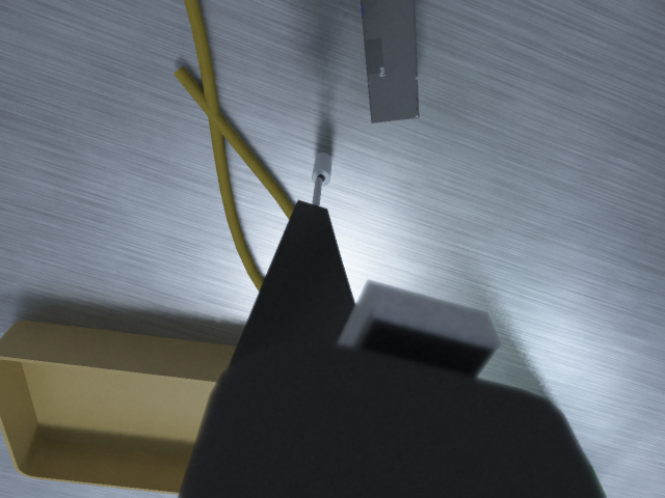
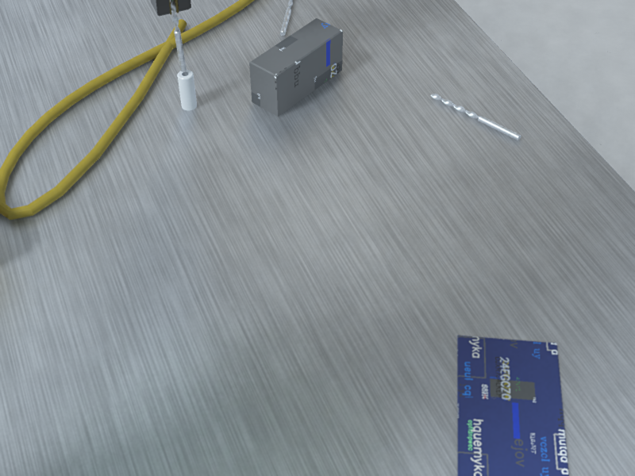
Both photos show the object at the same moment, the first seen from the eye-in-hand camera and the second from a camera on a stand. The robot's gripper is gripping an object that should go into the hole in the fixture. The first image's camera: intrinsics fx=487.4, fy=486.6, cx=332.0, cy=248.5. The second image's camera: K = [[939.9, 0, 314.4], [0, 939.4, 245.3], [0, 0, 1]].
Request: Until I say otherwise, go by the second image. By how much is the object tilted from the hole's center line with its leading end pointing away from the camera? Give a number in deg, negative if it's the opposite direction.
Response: 1.6
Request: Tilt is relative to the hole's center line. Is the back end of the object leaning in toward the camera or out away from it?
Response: toward
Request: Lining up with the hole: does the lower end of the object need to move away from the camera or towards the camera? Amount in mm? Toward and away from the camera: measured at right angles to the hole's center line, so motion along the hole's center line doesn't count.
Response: Towards, 0.6 mm
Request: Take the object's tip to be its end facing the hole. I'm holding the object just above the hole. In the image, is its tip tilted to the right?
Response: Yes
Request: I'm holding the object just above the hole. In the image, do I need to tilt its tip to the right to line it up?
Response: No
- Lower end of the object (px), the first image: (318, 180)
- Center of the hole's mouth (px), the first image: (321, 178)
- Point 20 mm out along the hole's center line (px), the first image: (318, 198)
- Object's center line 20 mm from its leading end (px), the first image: (316, 202)
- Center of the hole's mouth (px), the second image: (185, 74)
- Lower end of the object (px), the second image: (183, 70)
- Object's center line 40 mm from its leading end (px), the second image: (172, 4)
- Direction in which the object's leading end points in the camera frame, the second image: [0.03, 0.66, 0.75]
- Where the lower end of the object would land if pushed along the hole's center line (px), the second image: (184, 73)
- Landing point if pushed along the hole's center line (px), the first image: (319, 178)
